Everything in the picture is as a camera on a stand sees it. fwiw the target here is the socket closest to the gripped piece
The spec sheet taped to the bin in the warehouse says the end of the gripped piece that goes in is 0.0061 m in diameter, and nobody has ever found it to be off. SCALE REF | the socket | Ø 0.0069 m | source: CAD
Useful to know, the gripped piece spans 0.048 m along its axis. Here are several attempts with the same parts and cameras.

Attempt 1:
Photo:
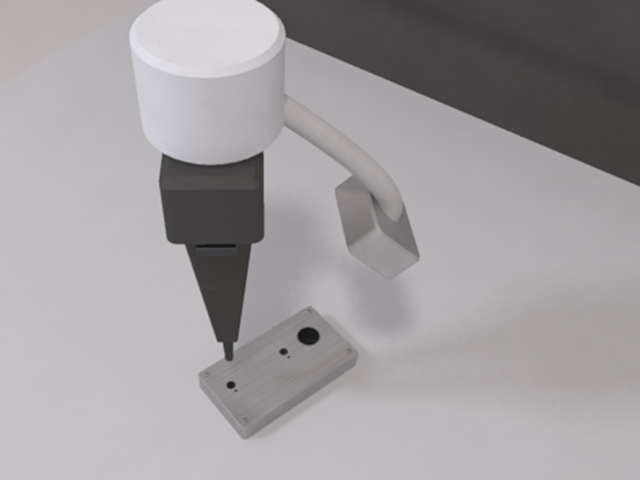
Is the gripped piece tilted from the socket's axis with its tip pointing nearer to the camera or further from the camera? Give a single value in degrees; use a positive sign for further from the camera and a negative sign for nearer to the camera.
0

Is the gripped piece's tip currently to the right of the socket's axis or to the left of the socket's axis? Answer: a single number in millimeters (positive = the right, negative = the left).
0.0

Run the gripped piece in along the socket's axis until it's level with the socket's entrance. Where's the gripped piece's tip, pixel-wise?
(231, 384)

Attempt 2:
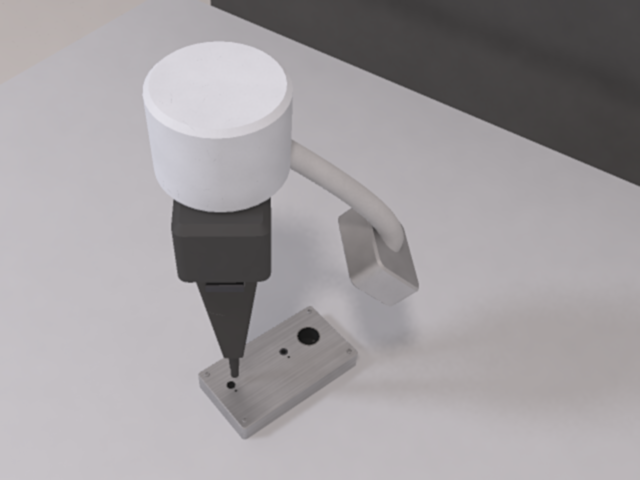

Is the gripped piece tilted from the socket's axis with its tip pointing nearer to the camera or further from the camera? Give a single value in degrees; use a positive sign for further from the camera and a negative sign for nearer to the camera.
-4

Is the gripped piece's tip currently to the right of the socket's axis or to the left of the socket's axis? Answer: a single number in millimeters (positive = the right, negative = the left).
3.3

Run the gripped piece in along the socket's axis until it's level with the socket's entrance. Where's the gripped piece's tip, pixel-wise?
(235, 381)

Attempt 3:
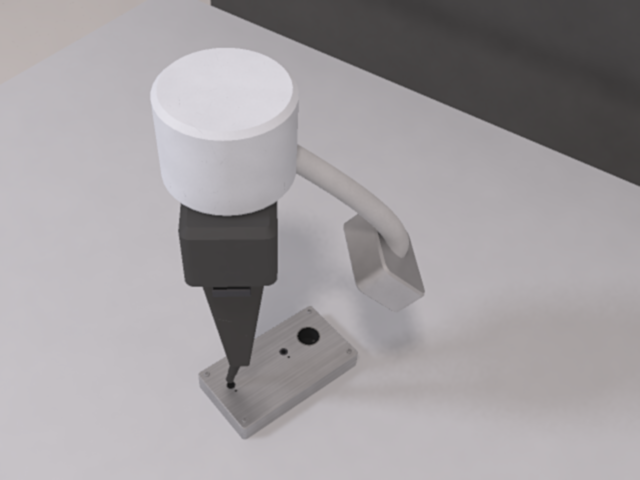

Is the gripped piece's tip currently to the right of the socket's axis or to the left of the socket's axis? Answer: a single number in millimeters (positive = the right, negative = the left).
-0.7

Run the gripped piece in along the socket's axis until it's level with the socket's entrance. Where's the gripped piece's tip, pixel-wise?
(229, 383)

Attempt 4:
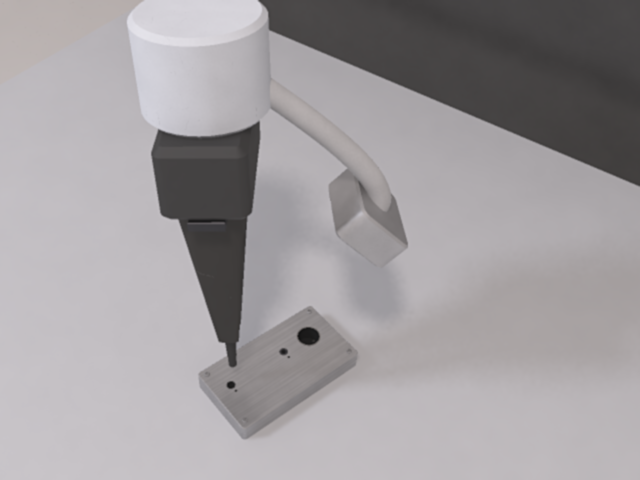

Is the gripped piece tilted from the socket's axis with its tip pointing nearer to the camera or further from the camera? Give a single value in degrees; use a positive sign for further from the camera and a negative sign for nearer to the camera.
-8

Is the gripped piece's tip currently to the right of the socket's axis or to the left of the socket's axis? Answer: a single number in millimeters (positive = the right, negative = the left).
2.2

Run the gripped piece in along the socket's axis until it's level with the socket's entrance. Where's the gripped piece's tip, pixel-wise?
(233, 381)

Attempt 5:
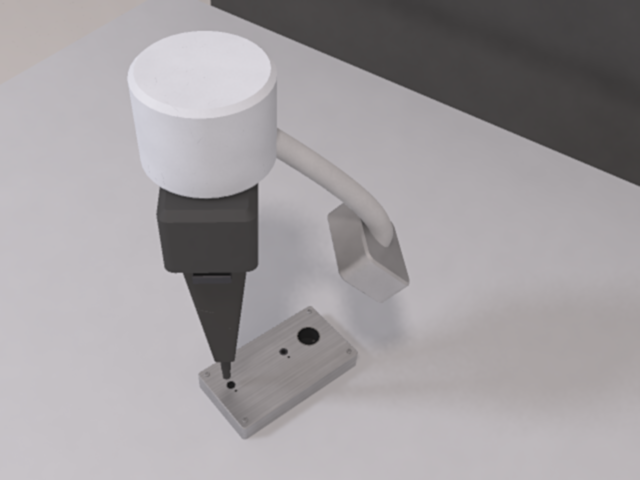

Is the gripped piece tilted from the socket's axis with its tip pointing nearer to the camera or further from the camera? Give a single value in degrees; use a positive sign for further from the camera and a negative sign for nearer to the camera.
0

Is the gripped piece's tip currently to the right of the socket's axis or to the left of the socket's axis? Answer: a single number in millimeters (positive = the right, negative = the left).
-2.6

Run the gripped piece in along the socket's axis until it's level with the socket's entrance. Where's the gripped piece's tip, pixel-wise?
(227, 385)

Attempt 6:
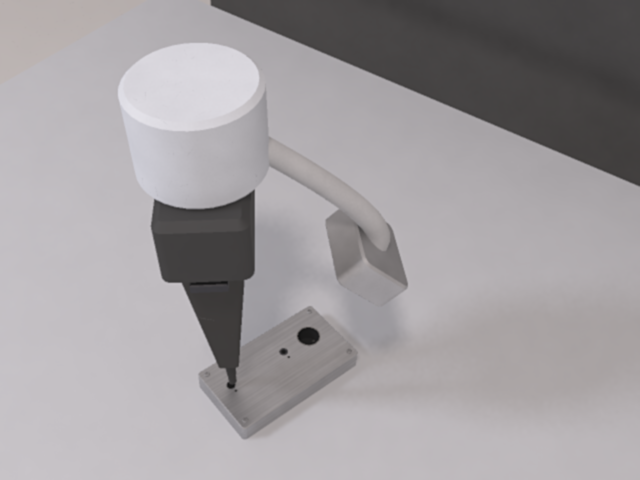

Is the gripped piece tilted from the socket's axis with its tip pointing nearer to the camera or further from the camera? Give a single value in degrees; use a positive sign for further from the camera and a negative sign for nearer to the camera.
1

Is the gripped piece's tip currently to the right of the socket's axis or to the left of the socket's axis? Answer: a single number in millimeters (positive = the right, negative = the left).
1.4

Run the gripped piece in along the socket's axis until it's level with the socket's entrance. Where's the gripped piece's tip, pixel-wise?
(232, 384)

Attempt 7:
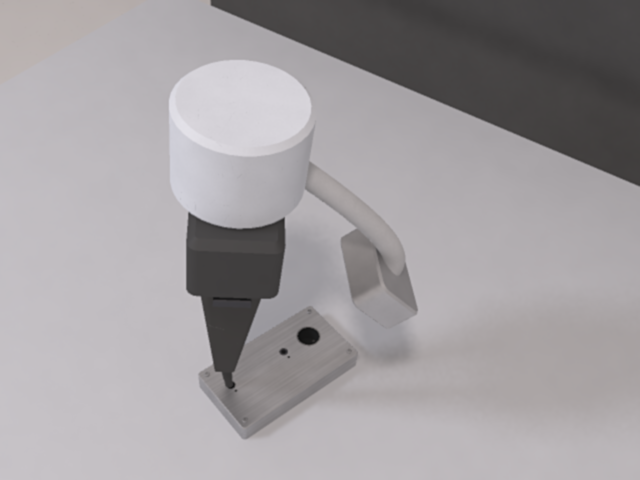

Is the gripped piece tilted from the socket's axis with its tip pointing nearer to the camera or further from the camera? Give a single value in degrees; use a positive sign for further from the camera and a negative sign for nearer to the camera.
1

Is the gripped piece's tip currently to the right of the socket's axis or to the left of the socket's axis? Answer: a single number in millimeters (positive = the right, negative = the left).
-1.3

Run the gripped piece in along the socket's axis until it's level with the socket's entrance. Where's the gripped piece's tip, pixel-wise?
(229, 385)

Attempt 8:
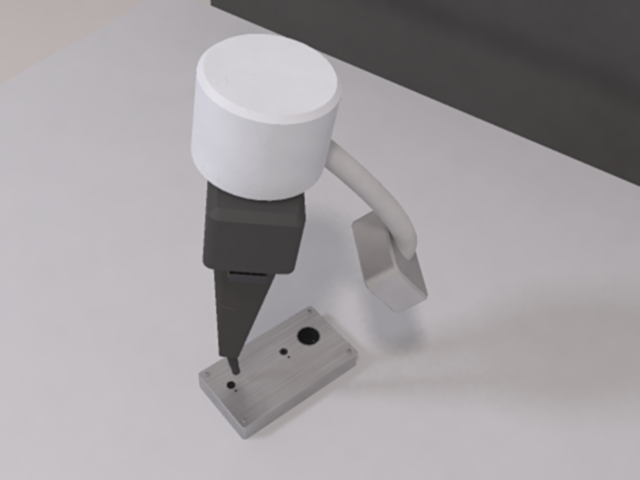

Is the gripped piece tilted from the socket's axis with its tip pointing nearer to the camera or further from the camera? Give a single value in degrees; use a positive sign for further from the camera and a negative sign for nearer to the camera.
-2

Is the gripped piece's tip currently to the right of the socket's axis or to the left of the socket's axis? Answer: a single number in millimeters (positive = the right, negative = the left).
4.4

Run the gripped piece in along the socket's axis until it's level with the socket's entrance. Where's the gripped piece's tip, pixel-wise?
(236, 380)
